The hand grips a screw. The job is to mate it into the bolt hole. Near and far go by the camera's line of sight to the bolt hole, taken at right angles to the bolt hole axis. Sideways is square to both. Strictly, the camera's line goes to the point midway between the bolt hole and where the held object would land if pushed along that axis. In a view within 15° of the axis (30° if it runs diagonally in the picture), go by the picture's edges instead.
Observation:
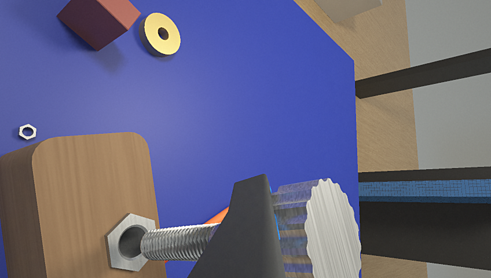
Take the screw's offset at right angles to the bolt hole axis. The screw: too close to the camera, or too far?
Too close
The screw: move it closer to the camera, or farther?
Farther
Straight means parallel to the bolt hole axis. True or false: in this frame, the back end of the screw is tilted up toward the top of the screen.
True
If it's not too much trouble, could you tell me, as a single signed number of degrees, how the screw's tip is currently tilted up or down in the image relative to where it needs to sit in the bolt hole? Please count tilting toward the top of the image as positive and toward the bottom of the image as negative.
-7°
